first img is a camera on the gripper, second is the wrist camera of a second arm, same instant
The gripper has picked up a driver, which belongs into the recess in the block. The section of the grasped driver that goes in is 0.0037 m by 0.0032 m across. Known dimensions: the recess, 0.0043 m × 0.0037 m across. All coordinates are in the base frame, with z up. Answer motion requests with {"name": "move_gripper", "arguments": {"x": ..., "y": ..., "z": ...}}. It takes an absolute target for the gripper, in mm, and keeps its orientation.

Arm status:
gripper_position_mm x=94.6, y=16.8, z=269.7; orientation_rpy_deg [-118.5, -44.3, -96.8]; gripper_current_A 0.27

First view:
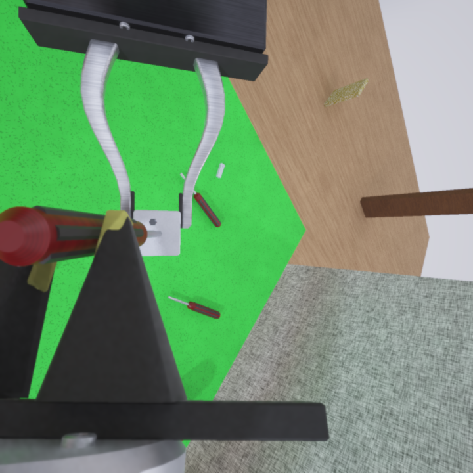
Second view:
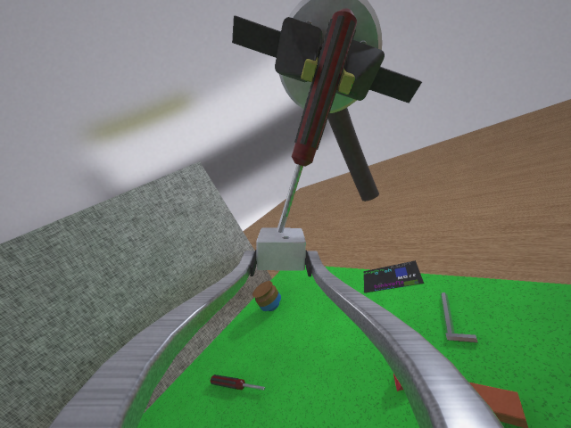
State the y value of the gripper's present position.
16.8
